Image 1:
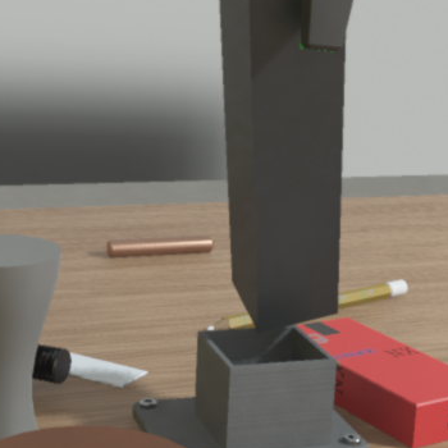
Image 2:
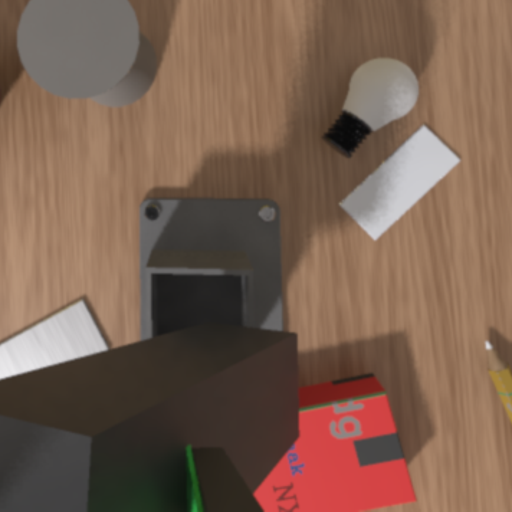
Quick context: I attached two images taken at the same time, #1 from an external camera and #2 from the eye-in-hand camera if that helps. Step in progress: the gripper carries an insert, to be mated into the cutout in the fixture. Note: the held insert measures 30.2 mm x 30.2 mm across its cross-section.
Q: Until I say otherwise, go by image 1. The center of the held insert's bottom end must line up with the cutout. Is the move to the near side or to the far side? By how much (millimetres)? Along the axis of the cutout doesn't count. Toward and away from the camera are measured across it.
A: near side, 20 mm
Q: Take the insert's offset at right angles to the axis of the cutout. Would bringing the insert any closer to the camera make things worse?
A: No
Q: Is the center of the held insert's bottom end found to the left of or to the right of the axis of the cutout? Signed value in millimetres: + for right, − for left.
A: 6
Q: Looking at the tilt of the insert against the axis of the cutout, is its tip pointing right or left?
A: right
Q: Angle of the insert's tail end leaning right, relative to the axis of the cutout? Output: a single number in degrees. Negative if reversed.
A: -3
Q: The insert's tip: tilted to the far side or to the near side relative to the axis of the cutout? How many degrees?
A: far side, 24°
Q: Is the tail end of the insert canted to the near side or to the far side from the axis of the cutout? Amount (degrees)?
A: near side, 24°
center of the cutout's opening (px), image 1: (265, 345)
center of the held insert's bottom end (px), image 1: (284, 297)
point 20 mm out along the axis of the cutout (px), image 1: (268, 290)
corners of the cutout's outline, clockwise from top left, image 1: (204, 332), (293, 327), (329, 358), (234, 365)
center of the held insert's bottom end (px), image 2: (251, 376)
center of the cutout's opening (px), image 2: (199, 323)
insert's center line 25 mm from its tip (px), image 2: (228, 390)
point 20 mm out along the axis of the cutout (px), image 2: (200, 344)
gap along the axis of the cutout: 12 mm
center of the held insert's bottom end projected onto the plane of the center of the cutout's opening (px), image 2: (248, 361)
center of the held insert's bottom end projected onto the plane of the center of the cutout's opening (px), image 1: (282, 328)
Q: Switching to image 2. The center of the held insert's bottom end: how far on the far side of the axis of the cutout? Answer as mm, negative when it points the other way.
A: 14
